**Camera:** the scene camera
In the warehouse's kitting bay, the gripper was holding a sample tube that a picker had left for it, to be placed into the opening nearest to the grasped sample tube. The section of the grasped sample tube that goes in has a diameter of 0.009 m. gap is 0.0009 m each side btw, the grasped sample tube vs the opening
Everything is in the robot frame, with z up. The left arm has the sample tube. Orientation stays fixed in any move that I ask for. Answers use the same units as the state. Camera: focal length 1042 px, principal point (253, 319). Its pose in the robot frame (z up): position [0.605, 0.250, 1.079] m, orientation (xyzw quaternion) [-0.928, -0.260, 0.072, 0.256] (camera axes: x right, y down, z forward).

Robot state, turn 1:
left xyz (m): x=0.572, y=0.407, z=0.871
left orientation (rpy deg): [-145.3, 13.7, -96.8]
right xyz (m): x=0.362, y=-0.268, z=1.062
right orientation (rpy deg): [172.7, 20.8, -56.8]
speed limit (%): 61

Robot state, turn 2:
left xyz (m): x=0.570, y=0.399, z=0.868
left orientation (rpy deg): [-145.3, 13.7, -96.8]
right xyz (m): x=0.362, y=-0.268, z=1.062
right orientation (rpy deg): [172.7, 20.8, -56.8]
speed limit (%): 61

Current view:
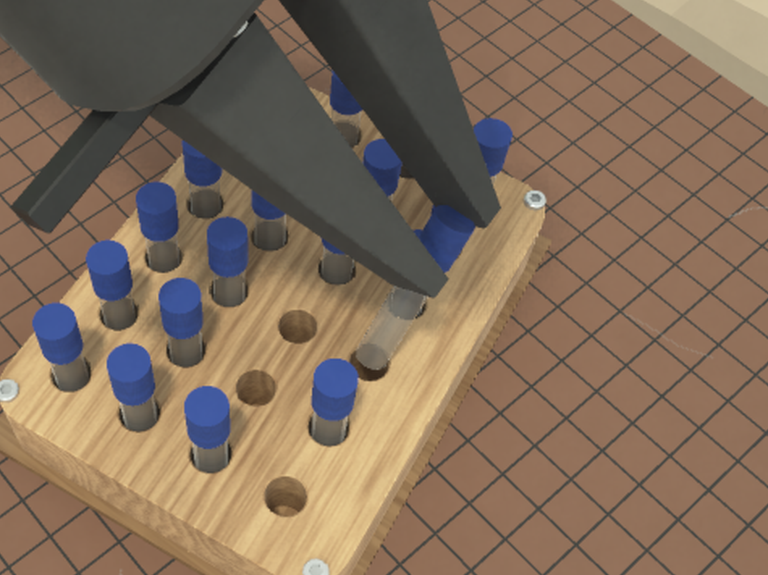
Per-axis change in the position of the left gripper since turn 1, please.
x=-0.002, y=-0.008, z=-0.003

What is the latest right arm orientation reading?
[172.7, 20.8, -56.8]

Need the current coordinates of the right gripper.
x=0.362, y=-0.268, z=1.062
